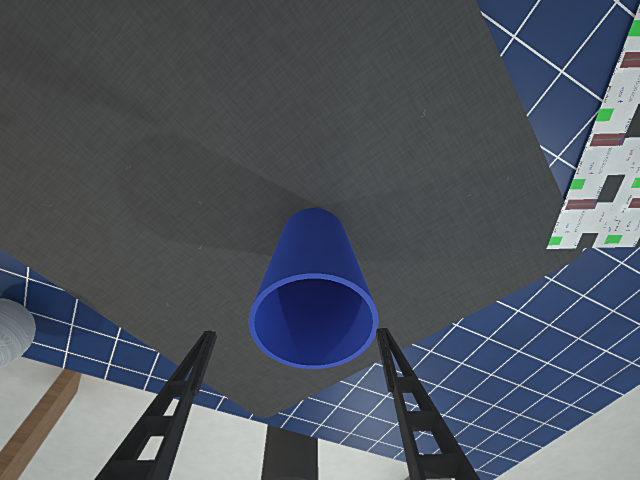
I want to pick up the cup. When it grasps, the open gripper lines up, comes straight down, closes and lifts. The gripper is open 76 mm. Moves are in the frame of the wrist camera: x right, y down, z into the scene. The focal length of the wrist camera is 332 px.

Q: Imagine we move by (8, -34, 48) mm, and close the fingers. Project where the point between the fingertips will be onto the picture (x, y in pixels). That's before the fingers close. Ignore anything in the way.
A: (314, 256)

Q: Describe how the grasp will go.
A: It slips out as the fingers close.

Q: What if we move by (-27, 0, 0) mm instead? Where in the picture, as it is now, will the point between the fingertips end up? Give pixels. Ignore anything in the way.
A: (239, 332)

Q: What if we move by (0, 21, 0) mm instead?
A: (296, 376)

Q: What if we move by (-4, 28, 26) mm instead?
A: (291, 370)

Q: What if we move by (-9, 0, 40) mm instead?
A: (285, 313)

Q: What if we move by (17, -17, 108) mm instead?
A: (326, 274)

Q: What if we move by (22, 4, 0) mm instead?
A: (342, 340)

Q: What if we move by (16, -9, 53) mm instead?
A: (327, 294)

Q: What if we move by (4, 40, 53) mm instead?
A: (308, 372)
